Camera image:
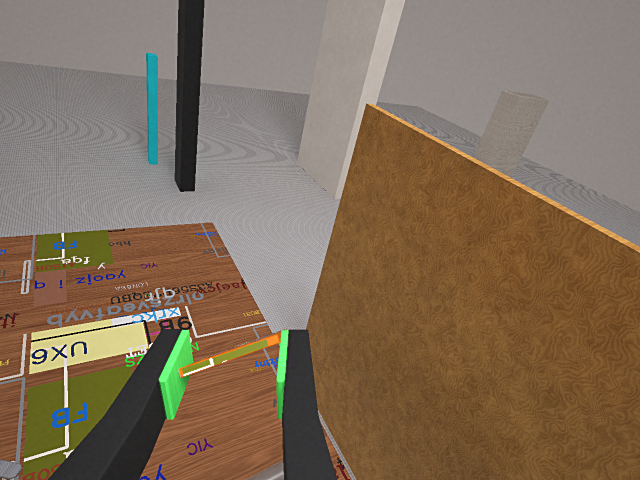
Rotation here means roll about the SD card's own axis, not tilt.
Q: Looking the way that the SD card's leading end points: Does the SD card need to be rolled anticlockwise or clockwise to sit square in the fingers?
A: Clockwise
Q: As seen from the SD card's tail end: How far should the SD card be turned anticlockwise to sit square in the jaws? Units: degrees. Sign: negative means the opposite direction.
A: -19
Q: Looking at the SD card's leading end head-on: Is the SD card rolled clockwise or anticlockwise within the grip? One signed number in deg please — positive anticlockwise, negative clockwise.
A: -19
